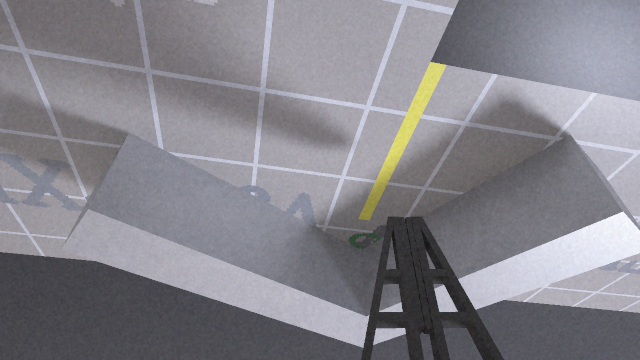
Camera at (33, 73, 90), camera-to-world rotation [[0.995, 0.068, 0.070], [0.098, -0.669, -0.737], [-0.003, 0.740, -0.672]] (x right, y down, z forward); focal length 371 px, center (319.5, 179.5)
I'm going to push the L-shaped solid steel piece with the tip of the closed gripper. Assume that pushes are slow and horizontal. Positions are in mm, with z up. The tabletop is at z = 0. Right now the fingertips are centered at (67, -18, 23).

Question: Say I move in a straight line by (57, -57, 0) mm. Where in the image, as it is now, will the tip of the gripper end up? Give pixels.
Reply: (498, 306)

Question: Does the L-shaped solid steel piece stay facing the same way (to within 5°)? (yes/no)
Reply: no
